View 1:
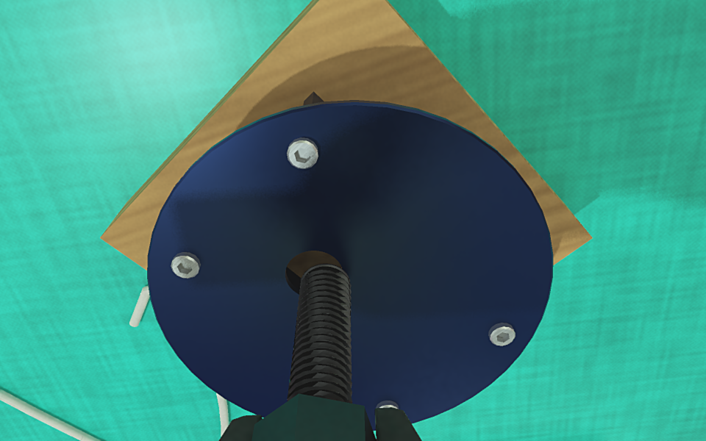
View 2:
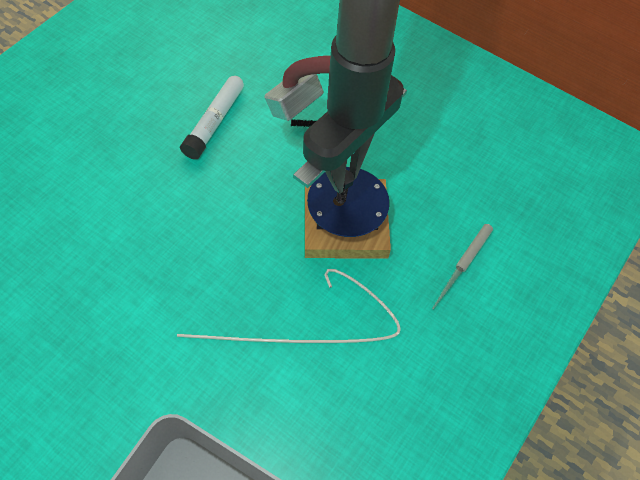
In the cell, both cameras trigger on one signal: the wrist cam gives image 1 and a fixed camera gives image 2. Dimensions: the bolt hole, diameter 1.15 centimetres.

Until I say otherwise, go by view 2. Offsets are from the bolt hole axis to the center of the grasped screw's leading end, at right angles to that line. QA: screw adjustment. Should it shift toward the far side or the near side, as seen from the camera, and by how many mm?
Near side, 1 mm
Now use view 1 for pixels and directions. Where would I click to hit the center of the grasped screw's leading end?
(325, 282)
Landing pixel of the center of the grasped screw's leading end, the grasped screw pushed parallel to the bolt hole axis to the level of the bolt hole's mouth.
(325, 278)
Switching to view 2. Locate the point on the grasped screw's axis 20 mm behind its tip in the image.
(342, 189)
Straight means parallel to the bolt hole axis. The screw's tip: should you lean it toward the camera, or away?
toward
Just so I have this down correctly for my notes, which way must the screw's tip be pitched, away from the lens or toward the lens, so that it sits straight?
Toward
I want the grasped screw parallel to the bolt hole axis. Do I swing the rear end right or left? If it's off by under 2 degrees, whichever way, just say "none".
none
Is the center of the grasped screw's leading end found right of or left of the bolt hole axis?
Right
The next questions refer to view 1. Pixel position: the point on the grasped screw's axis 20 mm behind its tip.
(321, 358)
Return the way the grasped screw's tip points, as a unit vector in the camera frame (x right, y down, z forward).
[0.00, -0.53, 0.85]
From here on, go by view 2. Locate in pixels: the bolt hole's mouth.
(338, 201)
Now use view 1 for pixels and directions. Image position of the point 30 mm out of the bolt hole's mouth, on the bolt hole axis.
(307, 393)
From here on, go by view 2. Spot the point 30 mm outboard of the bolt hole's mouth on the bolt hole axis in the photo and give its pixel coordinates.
(340, 184)
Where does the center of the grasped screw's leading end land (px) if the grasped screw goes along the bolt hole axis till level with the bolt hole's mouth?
(341, 200)
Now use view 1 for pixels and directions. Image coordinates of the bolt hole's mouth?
(314, 275)
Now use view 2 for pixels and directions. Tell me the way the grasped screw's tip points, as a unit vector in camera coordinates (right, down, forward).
[-0.06, 0.45, 0.89]
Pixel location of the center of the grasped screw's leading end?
(341, 199)
